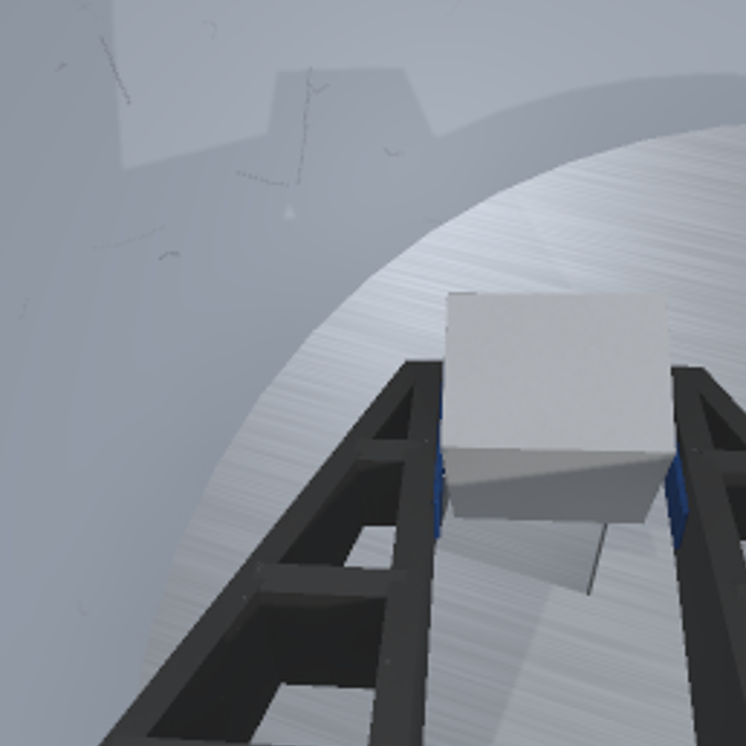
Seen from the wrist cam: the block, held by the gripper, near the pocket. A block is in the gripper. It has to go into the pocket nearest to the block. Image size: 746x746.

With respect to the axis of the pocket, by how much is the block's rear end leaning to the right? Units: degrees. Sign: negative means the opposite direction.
0
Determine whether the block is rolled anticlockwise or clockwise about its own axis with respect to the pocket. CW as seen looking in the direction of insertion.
Anticlockwise
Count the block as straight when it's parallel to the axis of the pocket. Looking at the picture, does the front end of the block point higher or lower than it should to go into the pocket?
lower
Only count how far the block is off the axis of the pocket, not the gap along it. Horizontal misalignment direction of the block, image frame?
right
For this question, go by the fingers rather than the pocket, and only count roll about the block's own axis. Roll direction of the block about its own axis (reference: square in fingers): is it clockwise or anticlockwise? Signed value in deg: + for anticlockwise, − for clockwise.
0
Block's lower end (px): (547, 453)
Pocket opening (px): (523, 506)
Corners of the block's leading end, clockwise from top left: (459, 387), (637, 390), (643, 524), (454, 518)
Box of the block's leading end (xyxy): [454, 387, 643, 524]
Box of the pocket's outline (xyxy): [423, 423, 622, 595]
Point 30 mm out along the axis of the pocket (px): (527, 454)
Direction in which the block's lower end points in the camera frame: [0.11, 0.42, 0.90]
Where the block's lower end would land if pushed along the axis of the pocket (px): (539, 505)
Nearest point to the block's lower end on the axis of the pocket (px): (527, 454)
